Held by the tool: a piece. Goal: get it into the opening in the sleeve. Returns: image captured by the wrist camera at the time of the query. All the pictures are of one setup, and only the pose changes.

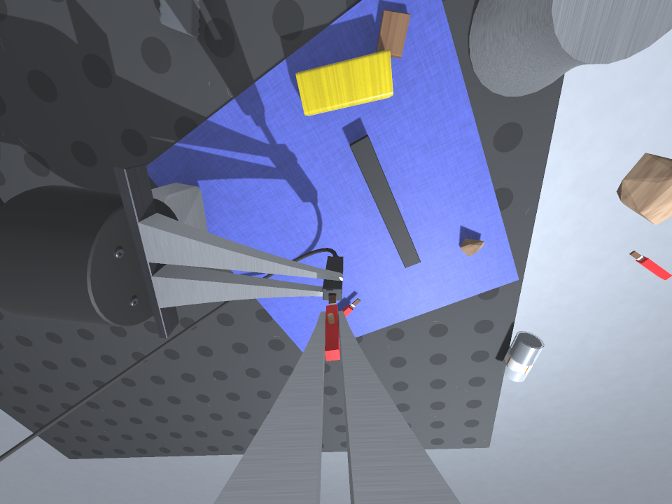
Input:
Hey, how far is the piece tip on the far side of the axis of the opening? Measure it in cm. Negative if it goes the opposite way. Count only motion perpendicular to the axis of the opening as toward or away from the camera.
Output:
-0.15
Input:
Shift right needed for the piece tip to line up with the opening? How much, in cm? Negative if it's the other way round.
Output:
-0.02

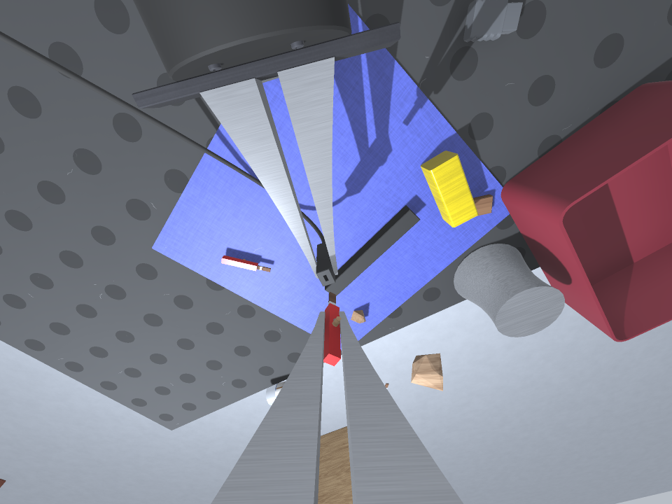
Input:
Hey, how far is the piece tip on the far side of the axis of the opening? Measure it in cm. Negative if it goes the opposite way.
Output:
0.08
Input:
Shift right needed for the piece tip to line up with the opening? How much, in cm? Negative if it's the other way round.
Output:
-0.36

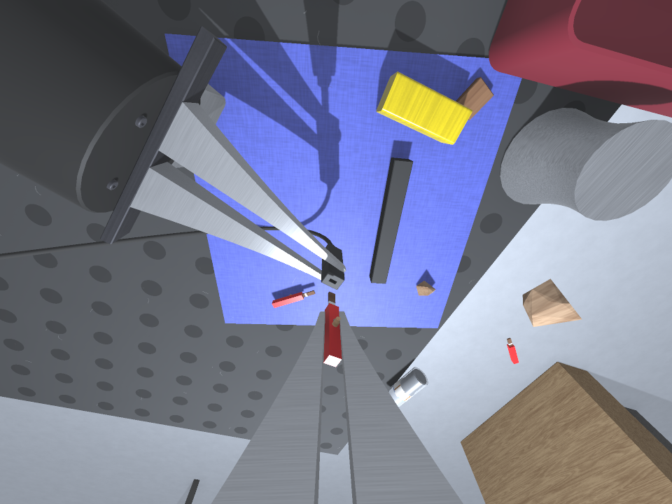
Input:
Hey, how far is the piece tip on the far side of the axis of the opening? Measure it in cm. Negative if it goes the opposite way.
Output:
0.31
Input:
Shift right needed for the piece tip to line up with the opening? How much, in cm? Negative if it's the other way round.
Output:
0.10

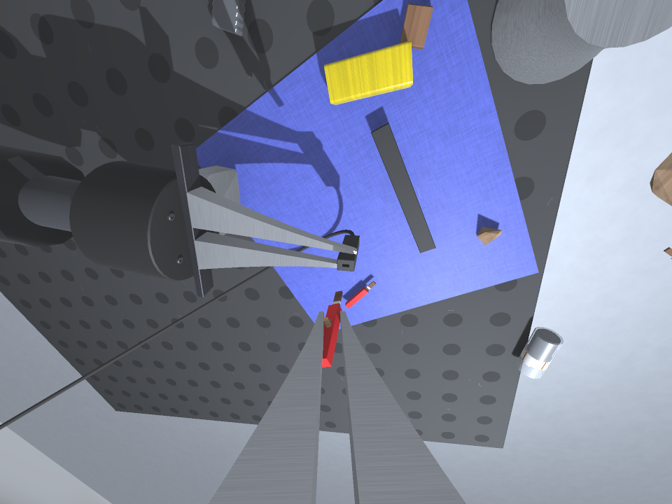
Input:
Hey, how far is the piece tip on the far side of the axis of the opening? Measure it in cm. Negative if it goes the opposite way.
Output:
0.25

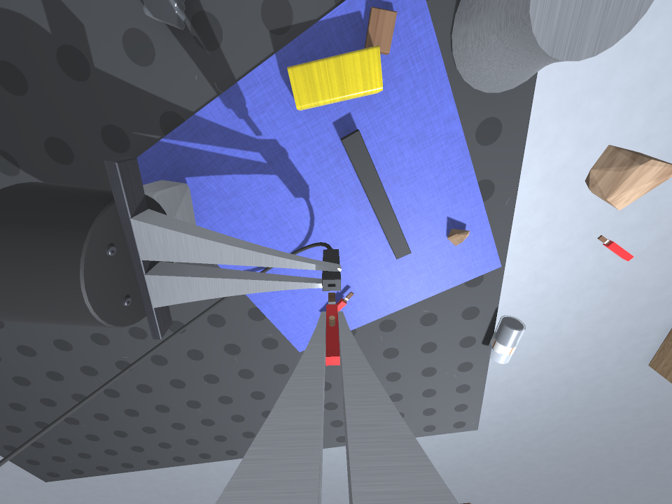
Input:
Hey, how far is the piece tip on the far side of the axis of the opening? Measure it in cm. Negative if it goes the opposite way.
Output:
0.00
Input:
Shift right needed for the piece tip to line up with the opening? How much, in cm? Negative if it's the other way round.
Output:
0.00

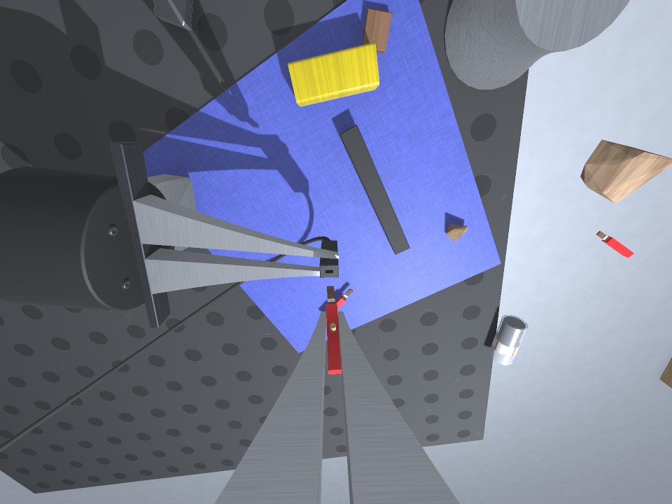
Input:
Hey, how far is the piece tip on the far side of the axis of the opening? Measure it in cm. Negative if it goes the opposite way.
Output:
0.23
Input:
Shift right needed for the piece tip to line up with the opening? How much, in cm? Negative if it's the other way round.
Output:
-0.08
